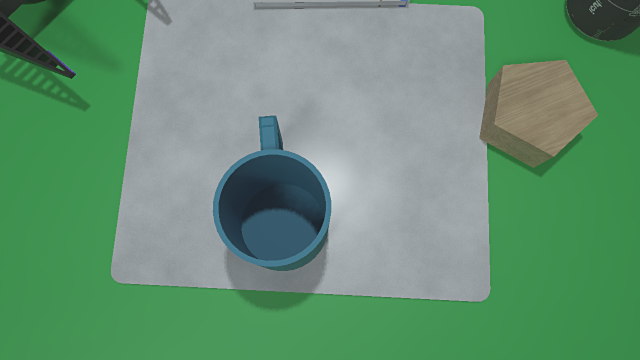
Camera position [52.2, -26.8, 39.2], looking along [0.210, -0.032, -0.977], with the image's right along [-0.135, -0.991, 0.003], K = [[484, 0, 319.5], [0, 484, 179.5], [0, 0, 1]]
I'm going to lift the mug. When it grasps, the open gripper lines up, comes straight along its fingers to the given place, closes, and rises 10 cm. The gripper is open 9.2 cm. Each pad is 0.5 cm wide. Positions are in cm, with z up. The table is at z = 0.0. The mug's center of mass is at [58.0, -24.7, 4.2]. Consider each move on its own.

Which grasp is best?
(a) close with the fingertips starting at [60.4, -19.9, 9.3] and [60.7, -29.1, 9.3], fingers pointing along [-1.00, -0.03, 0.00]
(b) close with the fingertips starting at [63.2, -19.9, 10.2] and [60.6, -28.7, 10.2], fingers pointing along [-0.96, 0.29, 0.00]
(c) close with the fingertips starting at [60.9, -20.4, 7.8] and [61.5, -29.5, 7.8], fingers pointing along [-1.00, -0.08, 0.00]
(c)

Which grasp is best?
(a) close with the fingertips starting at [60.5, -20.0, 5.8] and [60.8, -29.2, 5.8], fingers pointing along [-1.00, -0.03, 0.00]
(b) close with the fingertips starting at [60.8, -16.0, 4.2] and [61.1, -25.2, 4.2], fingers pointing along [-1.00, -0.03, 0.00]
(a)

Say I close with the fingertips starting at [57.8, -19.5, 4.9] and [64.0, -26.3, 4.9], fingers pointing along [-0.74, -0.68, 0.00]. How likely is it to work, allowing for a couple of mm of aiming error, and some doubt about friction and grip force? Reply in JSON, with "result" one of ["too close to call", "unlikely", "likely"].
{"result": "likely"}
